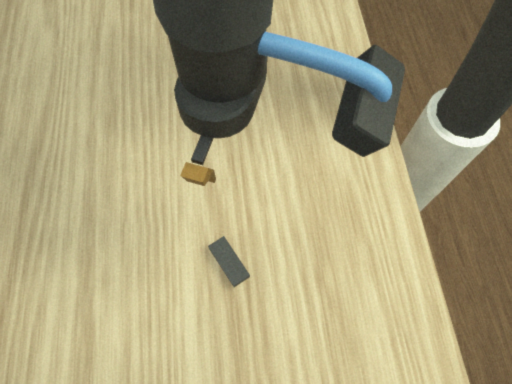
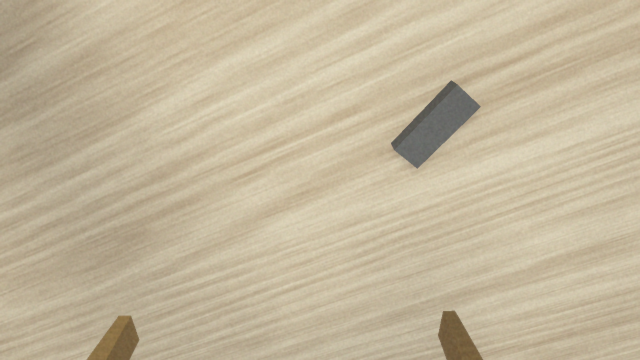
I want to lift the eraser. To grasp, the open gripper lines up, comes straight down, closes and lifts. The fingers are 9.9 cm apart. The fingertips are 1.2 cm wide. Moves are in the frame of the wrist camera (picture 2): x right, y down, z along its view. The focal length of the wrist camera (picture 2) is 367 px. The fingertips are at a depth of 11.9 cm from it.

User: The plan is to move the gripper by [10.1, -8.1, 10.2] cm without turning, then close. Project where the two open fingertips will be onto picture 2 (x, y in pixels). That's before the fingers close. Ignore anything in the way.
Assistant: [388, 124] and [552, 123]

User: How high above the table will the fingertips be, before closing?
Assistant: 1.3 cm

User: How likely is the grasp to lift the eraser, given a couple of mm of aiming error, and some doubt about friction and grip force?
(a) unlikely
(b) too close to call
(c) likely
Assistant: a
